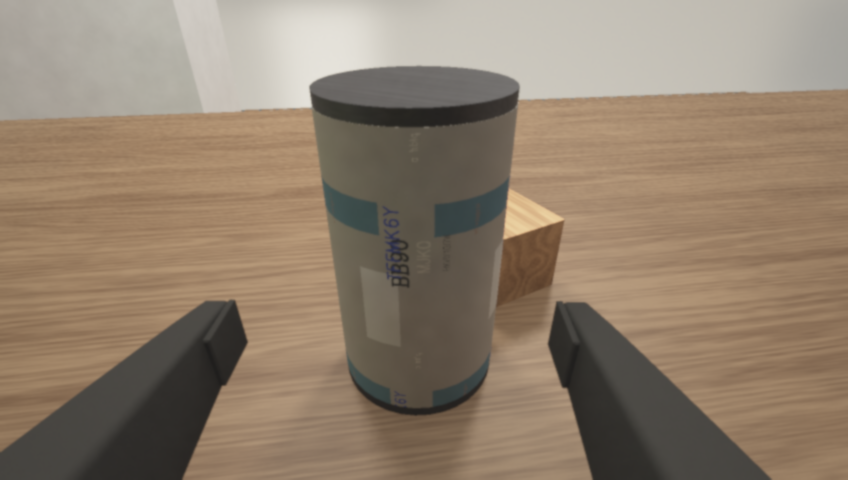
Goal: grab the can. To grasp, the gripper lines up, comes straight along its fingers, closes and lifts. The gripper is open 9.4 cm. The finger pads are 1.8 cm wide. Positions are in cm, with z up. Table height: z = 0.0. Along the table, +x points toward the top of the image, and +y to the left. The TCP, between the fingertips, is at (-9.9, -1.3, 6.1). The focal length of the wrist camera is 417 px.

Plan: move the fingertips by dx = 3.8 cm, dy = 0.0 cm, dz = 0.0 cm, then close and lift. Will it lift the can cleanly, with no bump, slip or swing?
Yes.

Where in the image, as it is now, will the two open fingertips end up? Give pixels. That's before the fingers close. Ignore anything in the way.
(280, 253) and (525, 254)

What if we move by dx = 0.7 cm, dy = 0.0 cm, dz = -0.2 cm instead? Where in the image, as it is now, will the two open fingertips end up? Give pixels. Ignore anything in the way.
(251, 310) and (545, 311)

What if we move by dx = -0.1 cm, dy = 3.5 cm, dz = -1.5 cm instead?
(145, 357) and (436, 359)

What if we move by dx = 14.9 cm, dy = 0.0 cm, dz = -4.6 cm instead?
(341, 221) and (482, 221)

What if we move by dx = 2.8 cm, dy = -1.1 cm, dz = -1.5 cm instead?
(308, 298) and (555, 300)

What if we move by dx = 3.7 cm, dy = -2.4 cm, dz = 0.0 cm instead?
(342, 254) and (589, 254)

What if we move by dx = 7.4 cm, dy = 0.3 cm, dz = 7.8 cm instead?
(262, 17) and (523, 16)

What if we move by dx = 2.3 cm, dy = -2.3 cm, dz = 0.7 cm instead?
(329, 261) and (604, 262)

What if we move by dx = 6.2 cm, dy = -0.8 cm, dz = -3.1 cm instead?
(323, 280) and (523, 281)
